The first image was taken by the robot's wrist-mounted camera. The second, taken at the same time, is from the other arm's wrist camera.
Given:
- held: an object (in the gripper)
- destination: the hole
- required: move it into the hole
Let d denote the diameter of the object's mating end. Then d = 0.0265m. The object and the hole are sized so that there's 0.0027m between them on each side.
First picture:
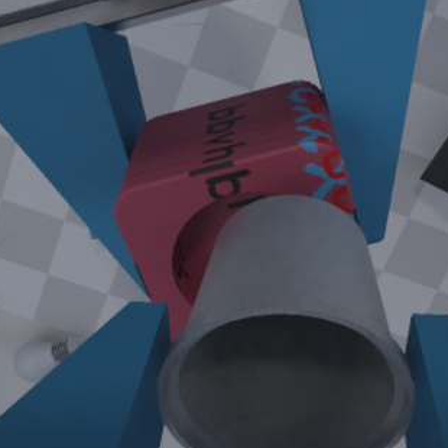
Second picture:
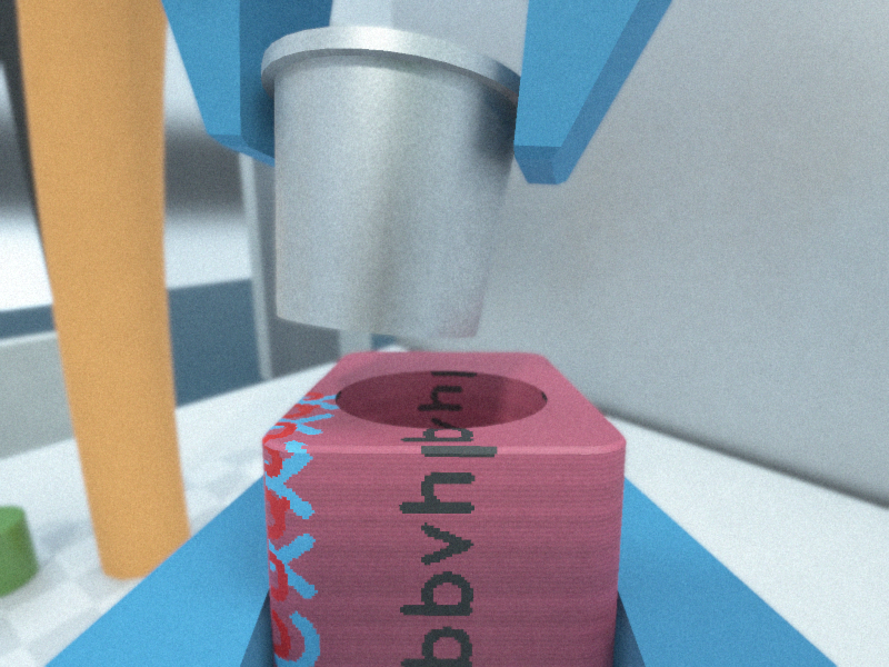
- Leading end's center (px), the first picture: (291, 259)
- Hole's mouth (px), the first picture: (255, 263)
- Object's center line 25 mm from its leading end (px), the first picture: (286, 376)
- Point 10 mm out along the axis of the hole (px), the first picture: (255, 296)
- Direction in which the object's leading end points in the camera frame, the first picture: [0.02, -0.50, 0.87]
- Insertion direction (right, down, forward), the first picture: [-0.07, -0.43, 0.90]
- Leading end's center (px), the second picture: (379, 323)
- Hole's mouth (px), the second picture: (441, 393)
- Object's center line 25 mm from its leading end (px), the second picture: (398, 132)
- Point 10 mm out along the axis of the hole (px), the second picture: (441, 328)
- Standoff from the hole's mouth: 11.8 mm
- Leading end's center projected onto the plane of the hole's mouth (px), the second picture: (380, 407)
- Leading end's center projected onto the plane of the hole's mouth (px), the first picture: (287, 222)

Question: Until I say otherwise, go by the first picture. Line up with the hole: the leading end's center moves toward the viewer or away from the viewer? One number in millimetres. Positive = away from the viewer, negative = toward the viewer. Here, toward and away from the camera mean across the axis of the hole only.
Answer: 8.8

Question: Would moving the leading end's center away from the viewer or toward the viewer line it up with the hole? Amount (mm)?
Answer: Away, 8.8 mm

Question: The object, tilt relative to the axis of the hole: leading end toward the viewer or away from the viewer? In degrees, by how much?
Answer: Toward, 4°

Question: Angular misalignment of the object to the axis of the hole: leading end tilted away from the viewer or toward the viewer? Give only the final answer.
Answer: Toward

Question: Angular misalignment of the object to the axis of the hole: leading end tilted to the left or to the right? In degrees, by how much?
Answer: Right, 5°

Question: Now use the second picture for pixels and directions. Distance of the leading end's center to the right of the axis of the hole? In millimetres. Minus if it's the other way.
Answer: -8.8

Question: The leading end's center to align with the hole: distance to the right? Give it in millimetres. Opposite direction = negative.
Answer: 8.8
